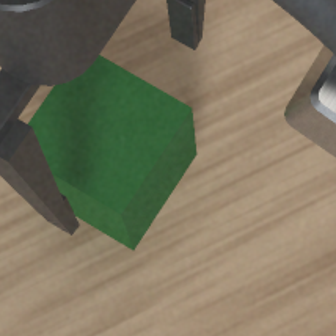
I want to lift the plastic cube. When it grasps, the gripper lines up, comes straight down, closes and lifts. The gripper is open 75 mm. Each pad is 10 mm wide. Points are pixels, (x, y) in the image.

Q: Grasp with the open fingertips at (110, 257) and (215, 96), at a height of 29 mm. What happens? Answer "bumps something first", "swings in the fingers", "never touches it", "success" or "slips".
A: success
